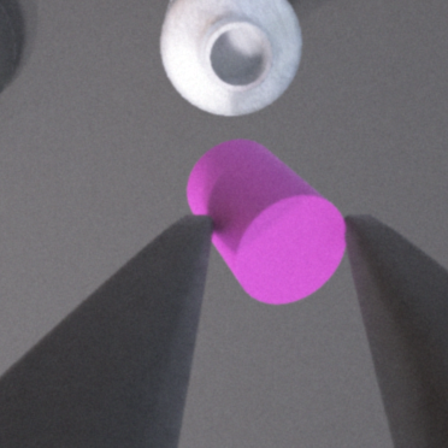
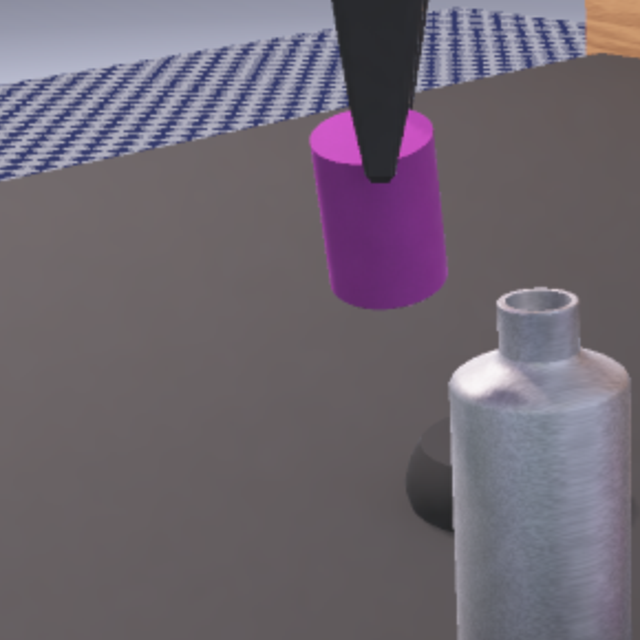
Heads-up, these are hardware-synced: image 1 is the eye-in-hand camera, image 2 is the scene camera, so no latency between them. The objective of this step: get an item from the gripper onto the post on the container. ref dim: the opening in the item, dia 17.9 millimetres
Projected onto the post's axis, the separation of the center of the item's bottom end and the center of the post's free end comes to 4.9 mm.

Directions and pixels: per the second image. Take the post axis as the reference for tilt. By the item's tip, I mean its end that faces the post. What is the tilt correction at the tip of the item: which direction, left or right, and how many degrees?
Left, 3°

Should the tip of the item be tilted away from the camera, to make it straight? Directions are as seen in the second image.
No

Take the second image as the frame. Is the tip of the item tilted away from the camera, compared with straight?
Yes
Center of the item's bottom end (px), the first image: (234, 184)
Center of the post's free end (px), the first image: (238, 57)
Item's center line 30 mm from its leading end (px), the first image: (289, 247)
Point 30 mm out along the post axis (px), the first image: (255, 84)
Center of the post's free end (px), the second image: (538, 300)
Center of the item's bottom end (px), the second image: (389, 278)
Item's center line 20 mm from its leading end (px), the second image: (378, 188)
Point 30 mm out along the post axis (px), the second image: (535, 150)
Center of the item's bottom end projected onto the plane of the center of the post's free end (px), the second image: (390, 302)
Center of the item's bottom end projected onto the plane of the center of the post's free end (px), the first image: (232, 177)
